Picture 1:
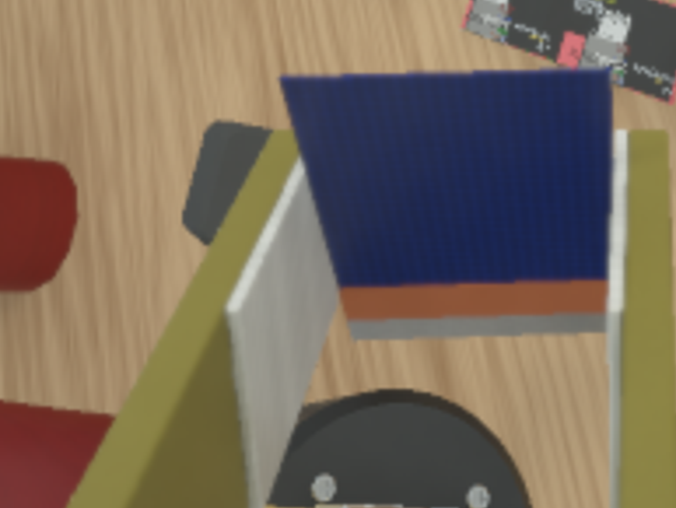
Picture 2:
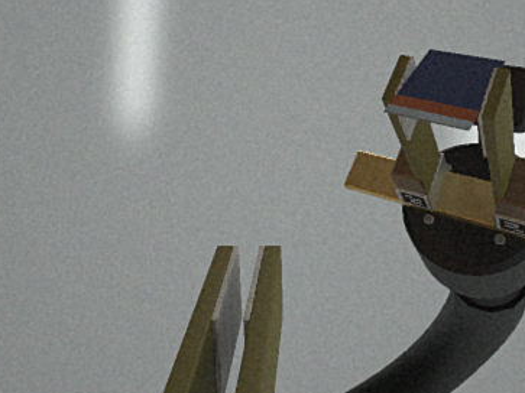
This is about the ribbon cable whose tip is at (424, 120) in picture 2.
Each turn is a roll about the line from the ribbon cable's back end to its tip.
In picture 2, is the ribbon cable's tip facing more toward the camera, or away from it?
Toward
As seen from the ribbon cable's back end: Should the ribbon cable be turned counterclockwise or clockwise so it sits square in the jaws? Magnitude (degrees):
Clockwise, 2 degrees
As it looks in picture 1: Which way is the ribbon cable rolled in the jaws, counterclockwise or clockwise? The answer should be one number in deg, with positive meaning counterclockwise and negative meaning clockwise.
2
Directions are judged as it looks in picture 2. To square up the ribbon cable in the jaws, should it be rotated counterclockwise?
Yes
